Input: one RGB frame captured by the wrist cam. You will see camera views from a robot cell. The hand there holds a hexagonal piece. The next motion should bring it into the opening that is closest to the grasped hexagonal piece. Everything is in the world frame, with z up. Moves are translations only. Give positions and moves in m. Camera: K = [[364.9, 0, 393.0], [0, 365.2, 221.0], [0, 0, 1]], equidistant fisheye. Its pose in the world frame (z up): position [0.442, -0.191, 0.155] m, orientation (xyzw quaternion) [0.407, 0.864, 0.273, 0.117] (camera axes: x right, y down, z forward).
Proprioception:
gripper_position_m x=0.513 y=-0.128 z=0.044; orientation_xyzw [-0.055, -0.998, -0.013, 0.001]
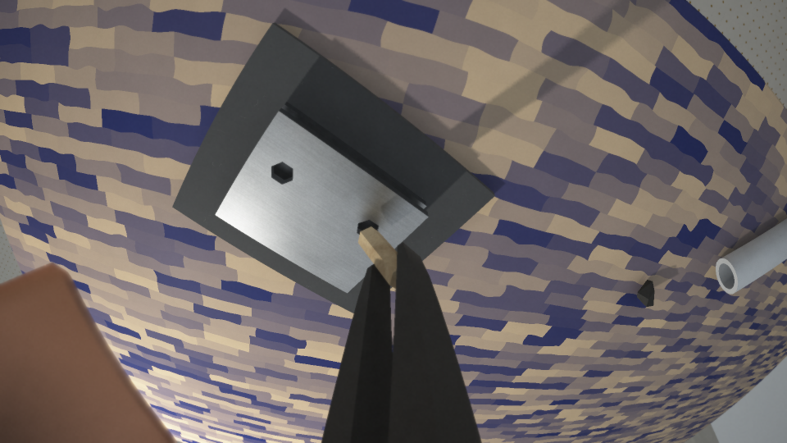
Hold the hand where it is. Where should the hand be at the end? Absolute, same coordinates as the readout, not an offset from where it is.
x=0.513 y=-0.128 z=0.044
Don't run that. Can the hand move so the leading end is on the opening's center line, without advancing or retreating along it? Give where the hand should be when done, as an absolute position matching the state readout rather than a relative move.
x=0.513 y=-0.129 z=0.044
